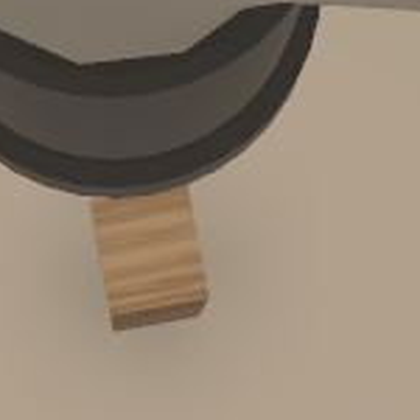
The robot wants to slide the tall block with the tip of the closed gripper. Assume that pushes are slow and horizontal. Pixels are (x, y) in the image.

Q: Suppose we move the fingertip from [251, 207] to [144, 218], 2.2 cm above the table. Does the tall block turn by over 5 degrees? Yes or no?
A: Yes
